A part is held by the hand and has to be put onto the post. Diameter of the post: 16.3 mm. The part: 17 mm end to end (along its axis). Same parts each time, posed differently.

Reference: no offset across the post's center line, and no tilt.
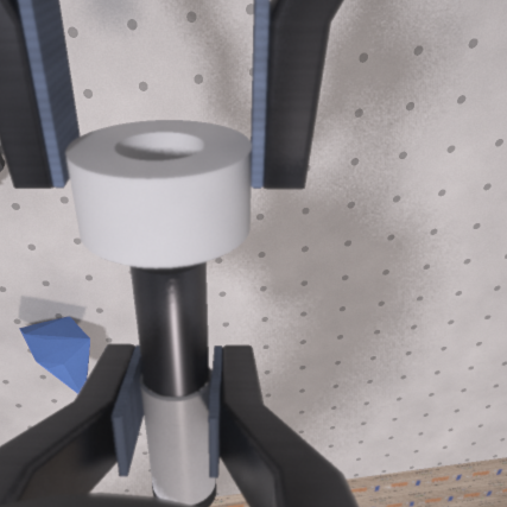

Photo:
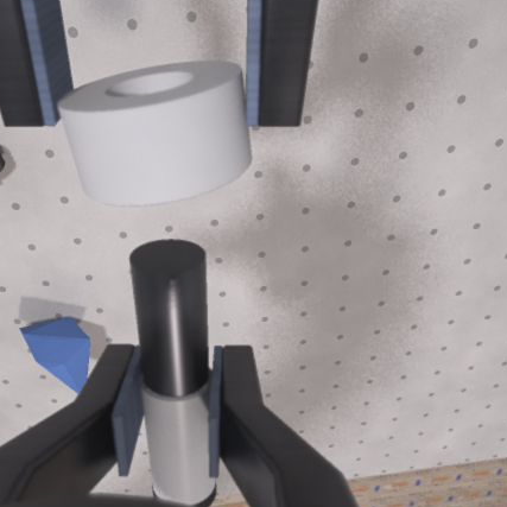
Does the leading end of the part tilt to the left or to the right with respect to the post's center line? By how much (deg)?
right, 8 deg

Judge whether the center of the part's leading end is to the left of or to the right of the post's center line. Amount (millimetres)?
right, 1.2 mm

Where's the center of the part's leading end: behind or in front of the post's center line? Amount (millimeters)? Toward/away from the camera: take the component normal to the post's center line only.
behind, 5.5 mm

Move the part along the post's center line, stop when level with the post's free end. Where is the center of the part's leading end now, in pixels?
x=172, y=244

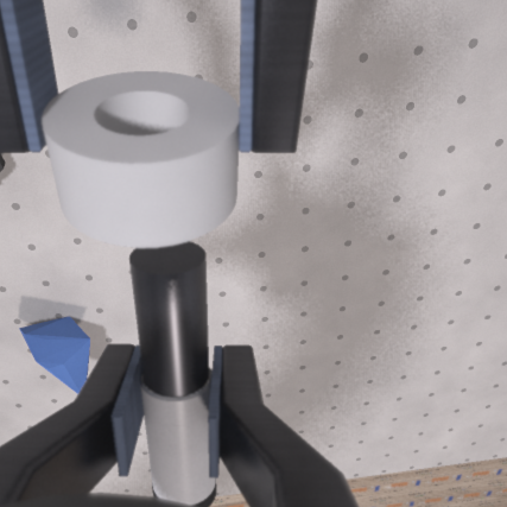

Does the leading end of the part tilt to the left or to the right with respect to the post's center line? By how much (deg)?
0 deg

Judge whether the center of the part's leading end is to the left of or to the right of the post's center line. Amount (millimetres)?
left, 2.7 mm

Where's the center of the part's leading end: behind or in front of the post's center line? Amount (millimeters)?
behind, 0.4 mm

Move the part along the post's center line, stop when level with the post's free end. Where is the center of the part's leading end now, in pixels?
x=155, y=255

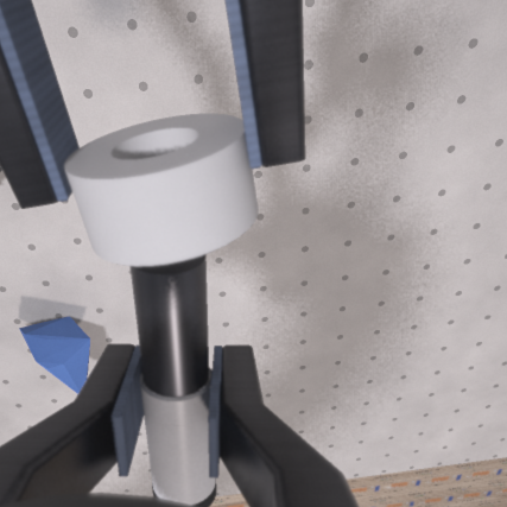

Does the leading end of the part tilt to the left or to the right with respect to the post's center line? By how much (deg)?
right, 10 deg

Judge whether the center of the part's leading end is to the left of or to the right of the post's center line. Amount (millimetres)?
right, 1.9 mm

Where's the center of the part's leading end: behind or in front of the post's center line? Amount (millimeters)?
in front, 0.3 mm

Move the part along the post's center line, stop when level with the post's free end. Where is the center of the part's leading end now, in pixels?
x=176, y=255

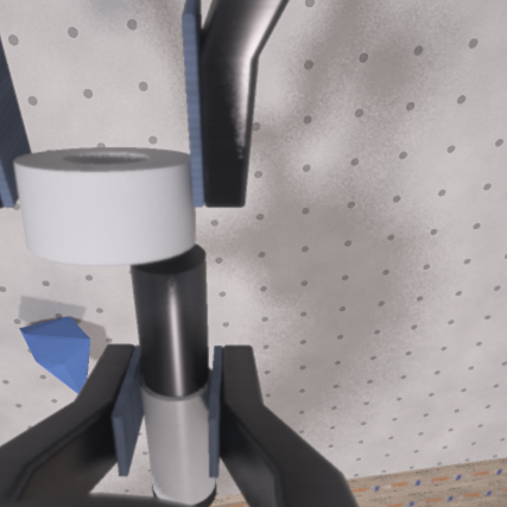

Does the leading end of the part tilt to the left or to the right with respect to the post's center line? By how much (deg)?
left, 3 deg

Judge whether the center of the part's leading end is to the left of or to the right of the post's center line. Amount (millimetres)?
left, 11.1 mm

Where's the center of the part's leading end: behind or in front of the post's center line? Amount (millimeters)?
behind, 1.9 mm

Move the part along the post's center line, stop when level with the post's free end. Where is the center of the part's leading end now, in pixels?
x=115, y=255

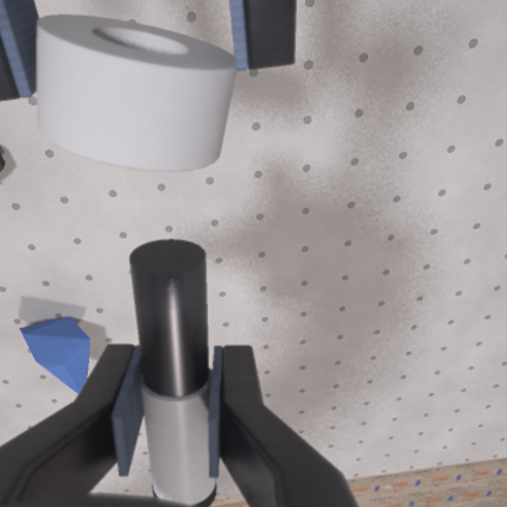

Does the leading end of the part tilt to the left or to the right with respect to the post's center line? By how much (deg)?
left, 12 deg

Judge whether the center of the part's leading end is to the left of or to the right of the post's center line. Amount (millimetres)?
left, 5.2 mm

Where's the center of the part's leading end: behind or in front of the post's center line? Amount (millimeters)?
behind, 3.7 mm

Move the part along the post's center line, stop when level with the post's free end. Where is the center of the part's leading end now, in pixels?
x=142, y=249

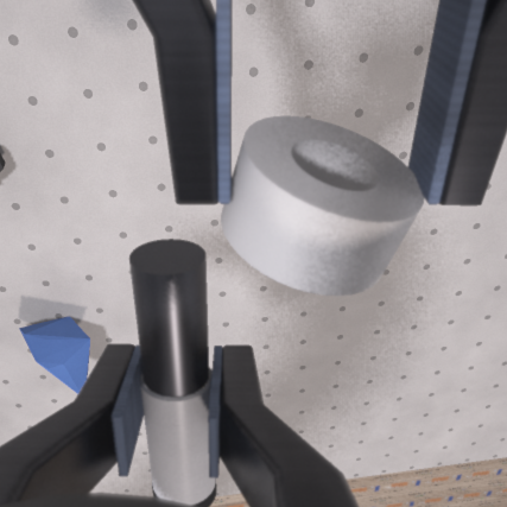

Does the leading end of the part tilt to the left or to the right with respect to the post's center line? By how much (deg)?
left, 15 deg

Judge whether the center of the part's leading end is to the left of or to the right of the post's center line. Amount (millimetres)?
right, 28.1 mm

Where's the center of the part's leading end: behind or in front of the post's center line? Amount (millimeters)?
in front, 2.7 mm

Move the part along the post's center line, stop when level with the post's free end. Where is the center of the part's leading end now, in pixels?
x=301, y=262

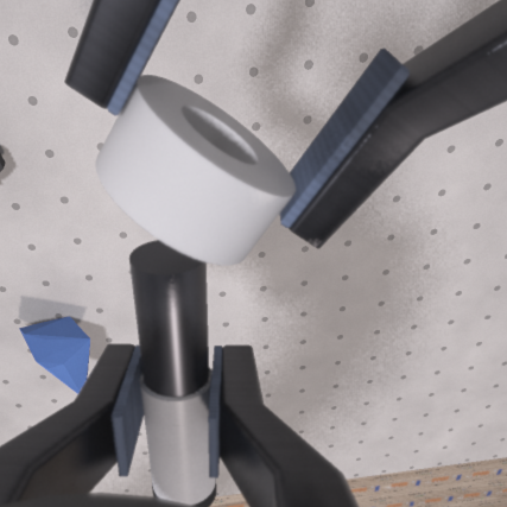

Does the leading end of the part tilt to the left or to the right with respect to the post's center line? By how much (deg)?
left, 33 deg

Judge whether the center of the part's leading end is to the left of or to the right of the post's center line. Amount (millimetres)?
right, 2.2 mm

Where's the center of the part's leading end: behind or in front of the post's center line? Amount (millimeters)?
in front, 0.9 mm

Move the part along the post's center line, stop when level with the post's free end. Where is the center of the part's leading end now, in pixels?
x=178, y=257
